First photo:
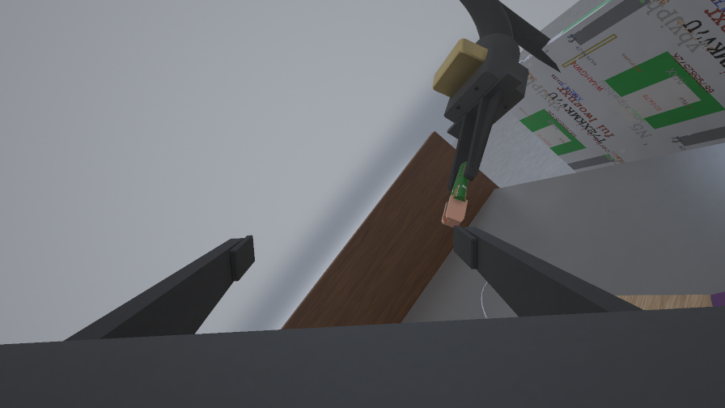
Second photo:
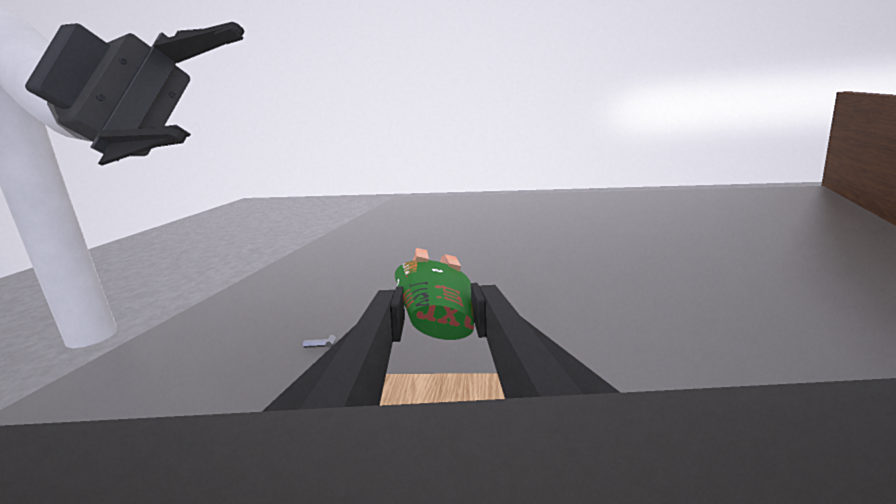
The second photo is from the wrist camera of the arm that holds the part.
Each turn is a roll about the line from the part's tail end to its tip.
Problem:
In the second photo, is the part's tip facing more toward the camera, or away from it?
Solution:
away

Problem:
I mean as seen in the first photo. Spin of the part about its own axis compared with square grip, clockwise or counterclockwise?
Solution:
counterclockwise

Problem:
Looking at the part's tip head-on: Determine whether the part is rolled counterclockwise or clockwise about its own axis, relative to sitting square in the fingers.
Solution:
counterclockwise

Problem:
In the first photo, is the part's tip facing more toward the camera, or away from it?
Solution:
toward
